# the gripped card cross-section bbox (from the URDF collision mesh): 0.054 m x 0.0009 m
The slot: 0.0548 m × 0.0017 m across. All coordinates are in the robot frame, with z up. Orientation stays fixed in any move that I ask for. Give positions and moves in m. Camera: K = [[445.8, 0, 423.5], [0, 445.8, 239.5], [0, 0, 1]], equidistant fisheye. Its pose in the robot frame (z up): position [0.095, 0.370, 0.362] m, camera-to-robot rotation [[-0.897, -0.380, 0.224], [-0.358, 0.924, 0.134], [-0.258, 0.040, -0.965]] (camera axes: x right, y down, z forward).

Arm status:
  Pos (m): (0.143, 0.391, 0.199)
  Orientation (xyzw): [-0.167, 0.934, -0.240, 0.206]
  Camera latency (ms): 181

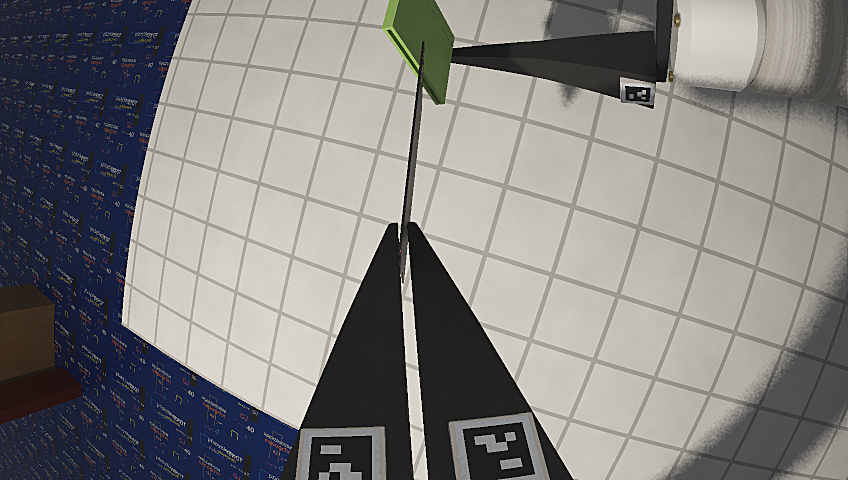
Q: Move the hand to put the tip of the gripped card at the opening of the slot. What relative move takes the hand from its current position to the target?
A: (0.002, -0.002, 0.006)
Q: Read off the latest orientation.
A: [-0.167, 0.934, -0.240, 0.206]
